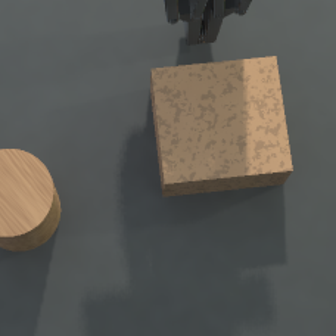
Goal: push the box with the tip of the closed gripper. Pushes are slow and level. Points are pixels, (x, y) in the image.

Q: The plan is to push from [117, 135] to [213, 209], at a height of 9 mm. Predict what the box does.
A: It slides, and turns counterclockwise by about 40° (seen from above).

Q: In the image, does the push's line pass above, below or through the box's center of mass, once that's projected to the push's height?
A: Below it

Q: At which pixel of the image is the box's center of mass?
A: [218, 127]

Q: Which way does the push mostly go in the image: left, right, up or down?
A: right
